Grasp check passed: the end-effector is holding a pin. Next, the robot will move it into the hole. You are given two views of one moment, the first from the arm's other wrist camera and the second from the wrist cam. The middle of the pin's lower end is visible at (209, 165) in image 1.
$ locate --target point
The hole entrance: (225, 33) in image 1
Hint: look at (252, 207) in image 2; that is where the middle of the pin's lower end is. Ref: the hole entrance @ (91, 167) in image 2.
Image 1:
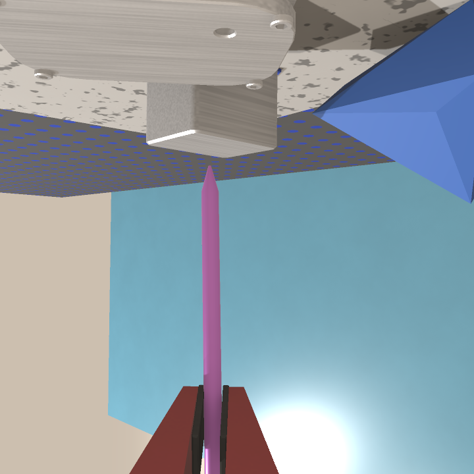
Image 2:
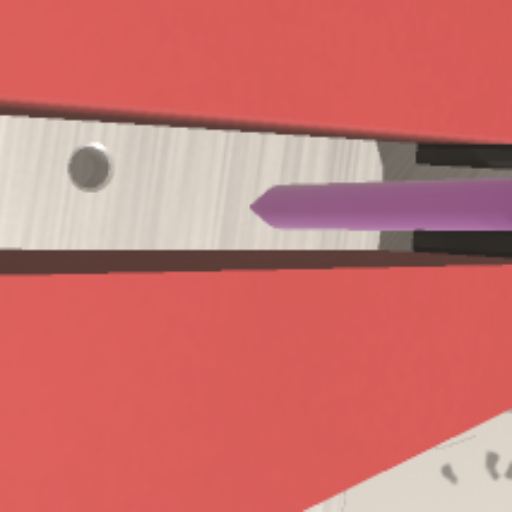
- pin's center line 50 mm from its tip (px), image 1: (212, 372)
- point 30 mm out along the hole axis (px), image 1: (223, 157)
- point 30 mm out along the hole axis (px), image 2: (217, 170)
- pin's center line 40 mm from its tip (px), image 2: (460, 205)

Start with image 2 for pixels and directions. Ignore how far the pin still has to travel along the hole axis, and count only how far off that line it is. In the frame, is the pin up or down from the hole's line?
It's down from the line in the frame.

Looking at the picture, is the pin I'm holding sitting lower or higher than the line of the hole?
lower
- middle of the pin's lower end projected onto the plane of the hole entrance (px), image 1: (211, 38)
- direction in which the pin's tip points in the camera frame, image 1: [-0.02, -1.00, 0.09]

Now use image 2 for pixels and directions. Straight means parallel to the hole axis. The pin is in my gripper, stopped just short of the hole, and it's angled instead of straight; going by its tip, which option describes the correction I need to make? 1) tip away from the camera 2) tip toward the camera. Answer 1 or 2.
2

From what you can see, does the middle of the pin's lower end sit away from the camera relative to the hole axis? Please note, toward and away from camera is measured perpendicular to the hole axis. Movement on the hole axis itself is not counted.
yes
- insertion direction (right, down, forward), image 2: [-0.61, 0.01, 0.79]
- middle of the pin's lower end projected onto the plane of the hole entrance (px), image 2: (116, 199)

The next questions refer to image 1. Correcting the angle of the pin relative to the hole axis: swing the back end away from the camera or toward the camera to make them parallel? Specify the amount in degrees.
away, 5°

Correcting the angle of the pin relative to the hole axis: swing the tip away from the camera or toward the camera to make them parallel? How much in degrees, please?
toward, 5°
